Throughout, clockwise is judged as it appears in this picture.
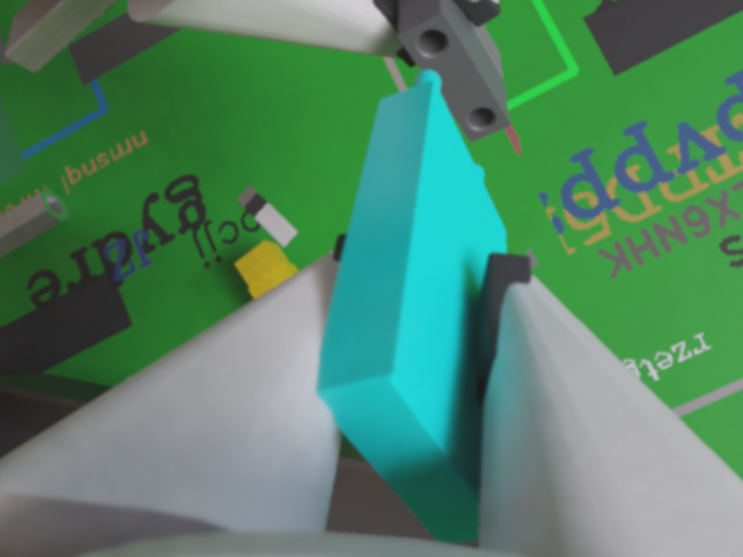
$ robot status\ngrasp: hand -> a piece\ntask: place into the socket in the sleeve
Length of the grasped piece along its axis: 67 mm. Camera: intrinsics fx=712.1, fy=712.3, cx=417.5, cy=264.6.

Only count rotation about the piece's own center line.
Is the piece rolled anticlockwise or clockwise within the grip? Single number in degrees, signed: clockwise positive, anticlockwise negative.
-30
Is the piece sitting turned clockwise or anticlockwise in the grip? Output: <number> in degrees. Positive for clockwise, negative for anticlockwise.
-30
